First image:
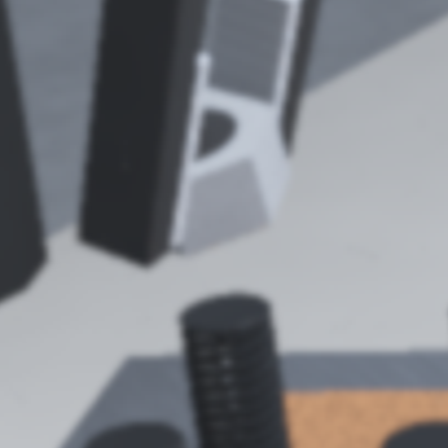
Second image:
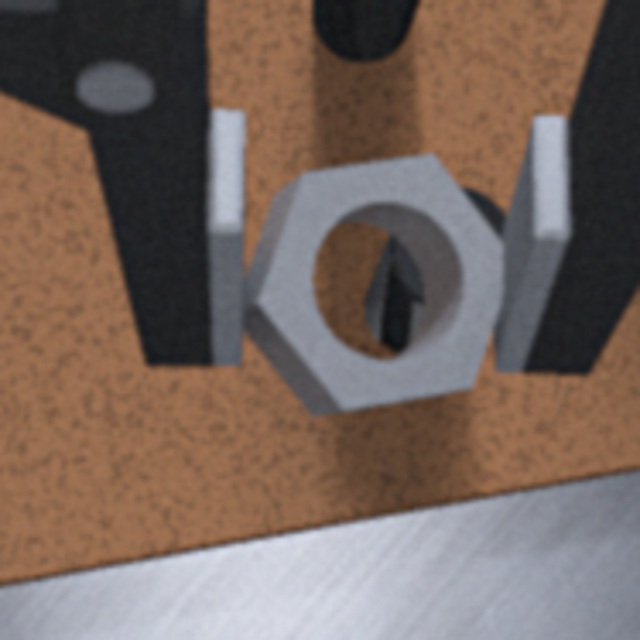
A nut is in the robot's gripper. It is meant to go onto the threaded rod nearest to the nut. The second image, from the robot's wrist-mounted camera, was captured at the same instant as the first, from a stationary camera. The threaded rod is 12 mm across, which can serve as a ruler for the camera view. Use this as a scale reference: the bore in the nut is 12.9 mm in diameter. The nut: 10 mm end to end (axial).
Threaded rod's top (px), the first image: (224, 310)
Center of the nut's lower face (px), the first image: (207, 206)
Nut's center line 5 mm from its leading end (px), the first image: (197, 172)
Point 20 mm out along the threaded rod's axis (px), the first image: (200, 154)
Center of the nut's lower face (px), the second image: (354, 296)
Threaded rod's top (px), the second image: (454, 248)
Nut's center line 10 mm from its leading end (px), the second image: (388, 282)
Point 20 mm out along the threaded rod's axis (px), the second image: (479, 209)
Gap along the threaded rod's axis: 9.4 mm
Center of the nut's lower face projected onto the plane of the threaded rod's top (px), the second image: (348, 310)
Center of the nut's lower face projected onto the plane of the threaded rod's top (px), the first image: (218, 277)
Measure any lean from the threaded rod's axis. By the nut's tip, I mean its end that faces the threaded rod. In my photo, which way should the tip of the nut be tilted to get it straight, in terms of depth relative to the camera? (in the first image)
Toward the camera
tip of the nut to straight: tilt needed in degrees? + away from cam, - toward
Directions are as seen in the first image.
-11°
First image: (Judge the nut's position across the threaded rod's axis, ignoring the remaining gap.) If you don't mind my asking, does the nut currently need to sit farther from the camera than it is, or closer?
closer
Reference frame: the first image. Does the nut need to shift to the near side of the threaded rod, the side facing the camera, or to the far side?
near
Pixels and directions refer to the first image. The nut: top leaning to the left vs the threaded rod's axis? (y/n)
Yes
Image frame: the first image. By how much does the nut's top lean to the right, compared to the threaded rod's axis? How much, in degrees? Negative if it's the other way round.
-7
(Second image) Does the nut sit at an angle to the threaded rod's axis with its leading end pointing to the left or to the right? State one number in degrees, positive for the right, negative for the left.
-13
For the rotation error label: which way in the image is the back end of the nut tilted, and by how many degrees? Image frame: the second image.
Right, 13°
